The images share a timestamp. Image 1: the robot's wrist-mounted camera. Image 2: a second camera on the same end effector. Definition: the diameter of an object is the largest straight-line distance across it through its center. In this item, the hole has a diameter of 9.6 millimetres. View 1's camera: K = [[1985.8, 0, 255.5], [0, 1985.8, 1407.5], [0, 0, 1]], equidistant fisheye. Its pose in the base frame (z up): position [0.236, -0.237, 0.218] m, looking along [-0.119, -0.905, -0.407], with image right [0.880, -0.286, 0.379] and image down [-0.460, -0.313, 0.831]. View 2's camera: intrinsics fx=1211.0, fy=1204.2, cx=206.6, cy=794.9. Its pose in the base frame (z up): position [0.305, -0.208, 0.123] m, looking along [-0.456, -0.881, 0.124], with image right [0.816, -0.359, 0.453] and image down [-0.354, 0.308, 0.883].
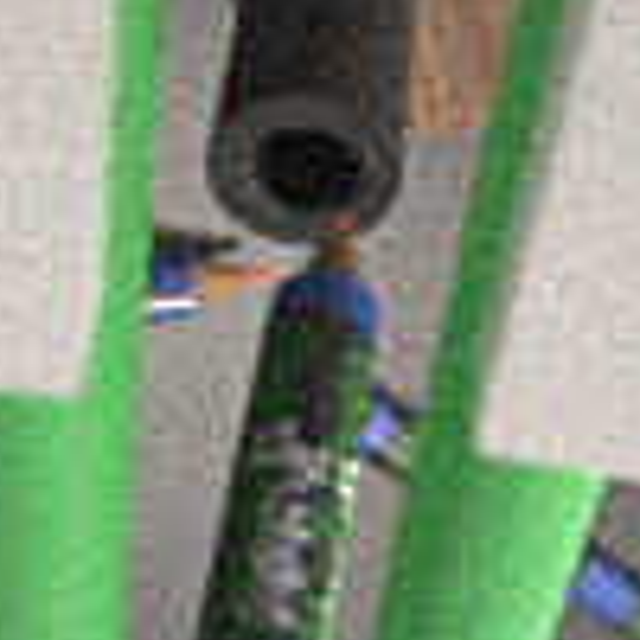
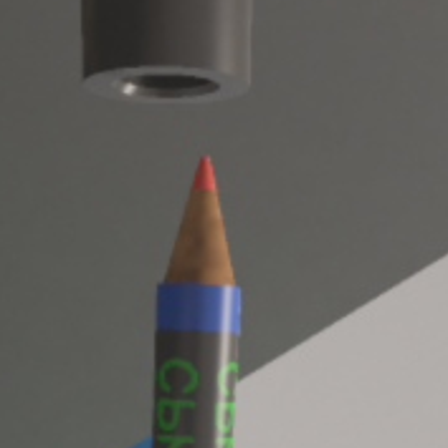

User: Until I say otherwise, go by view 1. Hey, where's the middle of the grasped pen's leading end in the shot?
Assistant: (343, 221)

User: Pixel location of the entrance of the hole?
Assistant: (303, 173)

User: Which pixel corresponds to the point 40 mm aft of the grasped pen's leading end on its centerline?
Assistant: (277, 551)

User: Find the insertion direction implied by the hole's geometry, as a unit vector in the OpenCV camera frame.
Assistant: [0.10, -0.95, 0.30]

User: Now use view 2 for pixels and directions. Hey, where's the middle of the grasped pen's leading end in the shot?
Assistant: (204, 157)

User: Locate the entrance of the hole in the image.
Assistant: (166, 86)

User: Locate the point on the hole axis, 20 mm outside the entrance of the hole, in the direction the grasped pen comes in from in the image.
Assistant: (167, 296)

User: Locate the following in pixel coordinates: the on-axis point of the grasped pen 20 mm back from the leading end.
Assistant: (195, 361)

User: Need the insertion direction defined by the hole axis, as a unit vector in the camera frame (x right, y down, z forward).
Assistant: [0.01, -0.94, -0.33]

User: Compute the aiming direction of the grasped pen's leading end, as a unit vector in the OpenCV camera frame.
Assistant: [0.05, -0.94, -0.33]

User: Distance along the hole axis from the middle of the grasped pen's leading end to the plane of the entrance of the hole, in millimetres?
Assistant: 6.6 mm

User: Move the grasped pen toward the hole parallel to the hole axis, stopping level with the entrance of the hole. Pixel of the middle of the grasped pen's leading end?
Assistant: (205, 85)

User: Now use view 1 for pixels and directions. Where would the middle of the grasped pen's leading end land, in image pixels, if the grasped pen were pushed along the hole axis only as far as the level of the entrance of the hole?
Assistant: (349, 176)

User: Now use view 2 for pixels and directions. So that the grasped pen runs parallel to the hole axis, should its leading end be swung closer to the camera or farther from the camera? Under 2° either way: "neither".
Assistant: neither

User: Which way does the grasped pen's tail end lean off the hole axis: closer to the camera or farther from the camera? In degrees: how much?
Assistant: 0°
